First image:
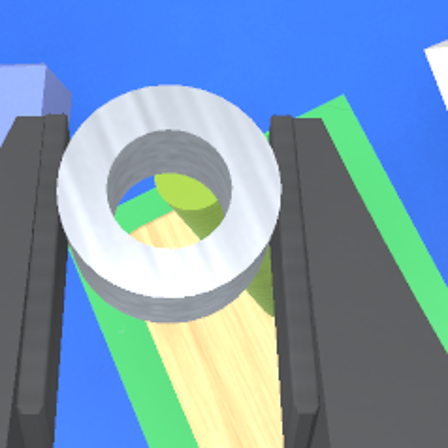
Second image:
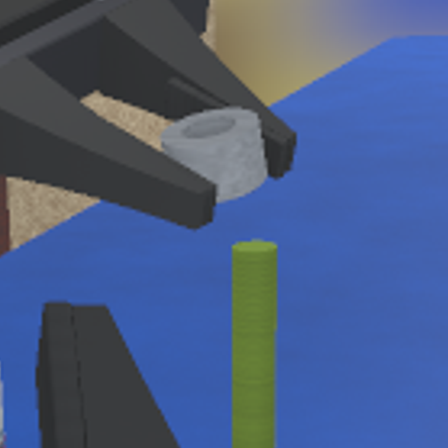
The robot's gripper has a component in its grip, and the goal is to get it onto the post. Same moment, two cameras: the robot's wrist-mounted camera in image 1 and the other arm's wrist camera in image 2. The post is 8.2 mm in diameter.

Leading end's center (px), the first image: (169, 226)
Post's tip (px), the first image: (193, 171)
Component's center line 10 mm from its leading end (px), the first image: (169, 192)
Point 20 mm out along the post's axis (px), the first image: (139, 99)
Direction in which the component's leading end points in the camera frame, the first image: [-0.04, 0.29, 0.96]
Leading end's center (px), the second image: (218, 184)
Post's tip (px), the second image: (254, 246)
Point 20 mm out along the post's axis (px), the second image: (255, 137)
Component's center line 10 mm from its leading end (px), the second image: (209, 133)
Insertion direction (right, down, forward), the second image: [0.07, 0.93, 0.36]
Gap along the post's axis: 10.6 mm
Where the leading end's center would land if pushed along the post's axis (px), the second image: (218, 239)
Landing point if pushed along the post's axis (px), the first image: (195, 253)
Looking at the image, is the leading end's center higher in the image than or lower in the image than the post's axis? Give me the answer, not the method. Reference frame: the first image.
Lower
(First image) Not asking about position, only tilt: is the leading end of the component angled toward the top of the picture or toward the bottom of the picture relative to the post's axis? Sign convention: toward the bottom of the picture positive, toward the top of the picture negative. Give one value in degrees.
1
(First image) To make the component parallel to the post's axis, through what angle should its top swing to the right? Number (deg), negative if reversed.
-14
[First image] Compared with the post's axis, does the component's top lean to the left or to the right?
Right
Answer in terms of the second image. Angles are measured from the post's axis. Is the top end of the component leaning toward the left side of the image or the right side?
Left side
